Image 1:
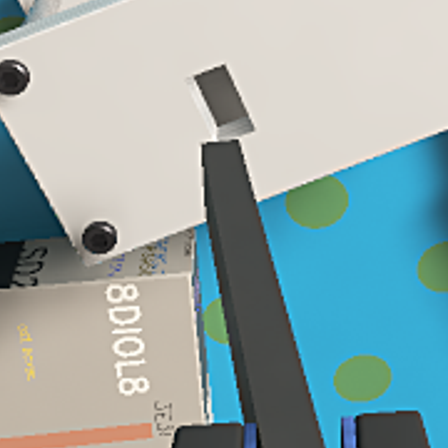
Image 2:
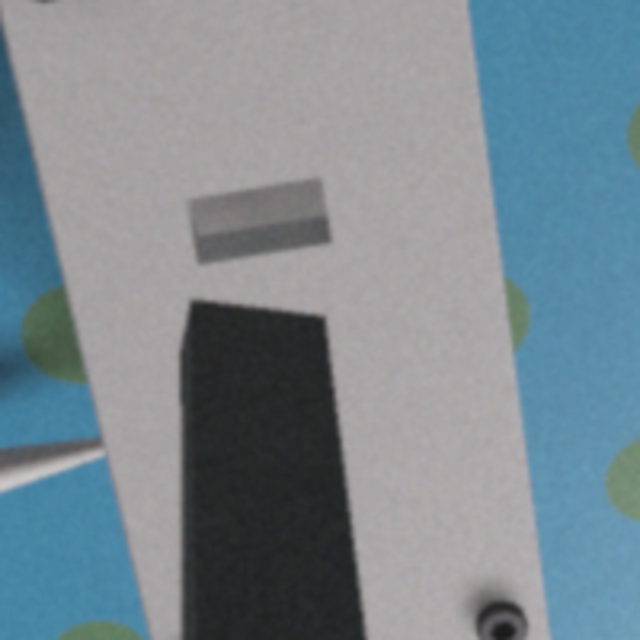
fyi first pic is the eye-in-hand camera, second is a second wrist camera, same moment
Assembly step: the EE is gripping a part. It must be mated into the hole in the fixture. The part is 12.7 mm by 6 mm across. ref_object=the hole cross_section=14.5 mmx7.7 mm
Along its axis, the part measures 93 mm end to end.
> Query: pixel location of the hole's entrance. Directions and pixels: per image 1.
[220, 105]
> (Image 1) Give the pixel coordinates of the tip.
[221, 175]
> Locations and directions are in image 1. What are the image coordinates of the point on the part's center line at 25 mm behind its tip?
[239, 254]
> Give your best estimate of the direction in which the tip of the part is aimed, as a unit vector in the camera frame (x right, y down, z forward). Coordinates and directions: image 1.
[-0.26, -0.31, 0.91]
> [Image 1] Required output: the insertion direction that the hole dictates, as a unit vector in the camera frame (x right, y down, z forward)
[-0.14, -0.36, 0.92]
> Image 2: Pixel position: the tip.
[252, 328]
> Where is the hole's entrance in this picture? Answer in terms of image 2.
[259, 221]
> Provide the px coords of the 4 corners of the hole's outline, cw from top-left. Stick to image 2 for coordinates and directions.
[184, 199], [321, 177], [332, 243], [198, 265]
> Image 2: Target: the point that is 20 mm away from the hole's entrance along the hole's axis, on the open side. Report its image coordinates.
[264, 307]
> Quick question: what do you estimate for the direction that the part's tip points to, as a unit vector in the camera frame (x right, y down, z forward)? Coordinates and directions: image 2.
[-0.13, -0.51, 0.85]
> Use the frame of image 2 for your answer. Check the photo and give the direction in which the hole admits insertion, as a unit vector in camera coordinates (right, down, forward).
[-0.12, -0.39, 0.91]
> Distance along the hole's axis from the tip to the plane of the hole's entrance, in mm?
24 mm
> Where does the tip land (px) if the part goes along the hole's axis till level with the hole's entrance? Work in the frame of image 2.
[247, 224]
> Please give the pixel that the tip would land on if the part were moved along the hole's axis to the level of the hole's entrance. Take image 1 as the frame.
[223, 110]
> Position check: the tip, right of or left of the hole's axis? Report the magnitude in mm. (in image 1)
1 mm right
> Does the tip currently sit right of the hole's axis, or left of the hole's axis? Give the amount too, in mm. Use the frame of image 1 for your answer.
1 mm right
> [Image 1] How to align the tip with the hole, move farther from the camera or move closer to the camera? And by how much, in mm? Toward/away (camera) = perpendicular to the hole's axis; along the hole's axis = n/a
1 mm closer
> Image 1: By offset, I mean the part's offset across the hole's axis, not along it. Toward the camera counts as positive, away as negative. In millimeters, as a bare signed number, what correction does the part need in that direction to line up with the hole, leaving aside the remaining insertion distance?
1
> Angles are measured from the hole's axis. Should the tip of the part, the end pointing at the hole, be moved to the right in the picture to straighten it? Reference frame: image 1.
Yes
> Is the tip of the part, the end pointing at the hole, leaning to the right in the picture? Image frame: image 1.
No
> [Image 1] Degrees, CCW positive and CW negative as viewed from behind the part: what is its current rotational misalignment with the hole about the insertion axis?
-20°
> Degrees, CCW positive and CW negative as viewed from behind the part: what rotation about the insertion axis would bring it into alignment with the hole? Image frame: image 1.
20°
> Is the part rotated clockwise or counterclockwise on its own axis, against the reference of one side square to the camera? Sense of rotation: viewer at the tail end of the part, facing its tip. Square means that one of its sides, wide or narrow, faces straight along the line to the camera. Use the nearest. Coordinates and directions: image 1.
clockwise
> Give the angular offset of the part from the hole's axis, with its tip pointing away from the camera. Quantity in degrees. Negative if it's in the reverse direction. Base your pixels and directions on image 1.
3
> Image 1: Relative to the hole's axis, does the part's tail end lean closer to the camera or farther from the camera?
closer
